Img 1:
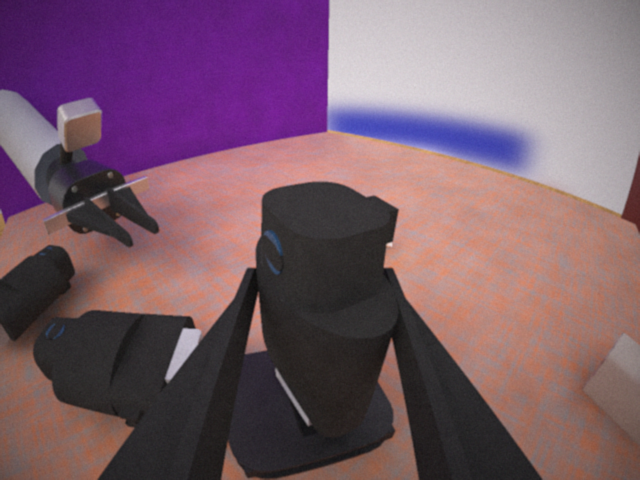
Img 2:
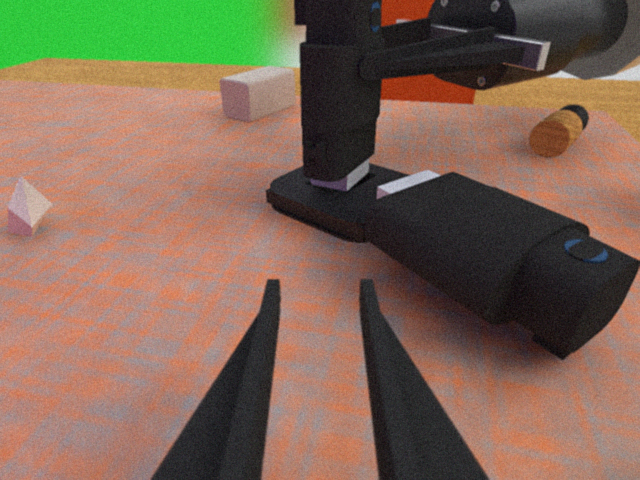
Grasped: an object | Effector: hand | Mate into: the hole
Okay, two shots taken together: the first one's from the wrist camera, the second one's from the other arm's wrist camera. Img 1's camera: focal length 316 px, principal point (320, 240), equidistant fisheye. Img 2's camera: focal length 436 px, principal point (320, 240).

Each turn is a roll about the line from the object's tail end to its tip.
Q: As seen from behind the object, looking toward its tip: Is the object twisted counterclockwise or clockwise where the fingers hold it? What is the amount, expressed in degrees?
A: 31° counterclockwise
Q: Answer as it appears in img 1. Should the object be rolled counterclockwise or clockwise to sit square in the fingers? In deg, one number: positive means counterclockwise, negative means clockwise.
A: -31
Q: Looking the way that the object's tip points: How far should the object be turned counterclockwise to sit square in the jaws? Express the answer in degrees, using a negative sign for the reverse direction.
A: -31
